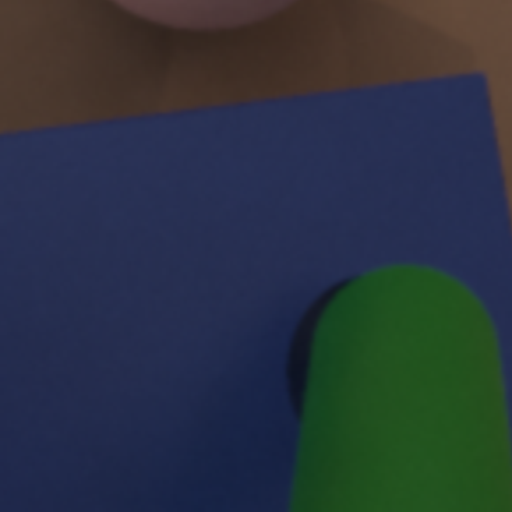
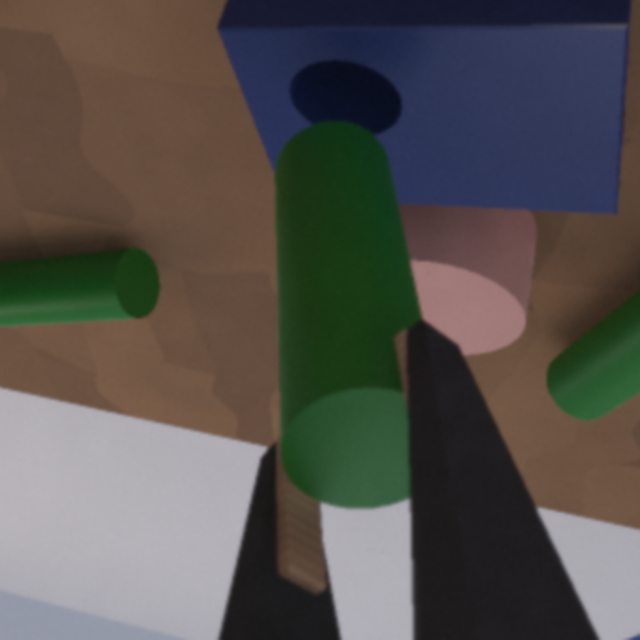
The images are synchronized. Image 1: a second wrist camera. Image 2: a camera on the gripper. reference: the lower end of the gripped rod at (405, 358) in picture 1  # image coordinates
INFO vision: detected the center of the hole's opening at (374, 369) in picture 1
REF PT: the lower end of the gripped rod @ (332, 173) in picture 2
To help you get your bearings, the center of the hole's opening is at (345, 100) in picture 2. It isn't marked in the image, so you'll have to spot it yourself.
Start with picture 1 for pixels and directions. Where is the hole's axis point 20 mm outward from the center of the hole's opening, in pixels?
(422, 365)

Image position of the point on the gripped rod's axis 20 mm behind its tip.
(405, 443)

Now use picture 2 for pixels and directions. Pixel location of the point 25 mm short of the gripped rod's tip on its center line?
(341, 250)

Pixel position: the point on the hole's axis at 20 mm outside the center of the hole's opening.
(323, 186)

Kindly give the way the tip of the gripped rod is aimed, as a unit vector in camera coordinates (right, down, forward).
[-0.01, -0.57, 0.82]

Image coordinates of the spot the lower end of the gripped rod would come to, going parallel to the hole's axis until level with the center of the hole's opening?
(350, 103)

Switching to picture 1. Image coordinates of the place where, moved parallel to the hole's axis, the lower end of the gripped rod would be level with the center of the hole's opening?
(367, 362)

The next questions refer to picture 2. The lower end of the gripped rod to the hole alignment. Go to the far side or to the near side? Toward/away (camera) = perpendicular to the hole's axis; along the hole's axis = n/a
near side

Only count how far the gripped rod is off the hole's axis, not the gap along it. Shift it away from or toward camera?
Toward

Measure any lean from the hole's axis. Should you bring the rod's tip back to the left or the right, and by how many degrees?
The right, 10°

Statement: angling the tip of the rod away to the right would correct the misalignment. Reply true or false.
true

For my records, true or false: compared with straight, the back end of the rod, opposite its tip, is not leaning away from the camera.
True

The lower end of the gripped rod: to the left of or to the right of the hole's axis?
right

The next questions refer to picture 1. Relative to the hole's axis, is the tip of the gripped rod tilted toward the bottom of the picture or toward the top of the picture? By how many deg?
up, 24 degrees

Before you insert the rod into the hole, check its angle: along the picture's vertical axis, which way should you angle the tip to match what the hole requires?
Down
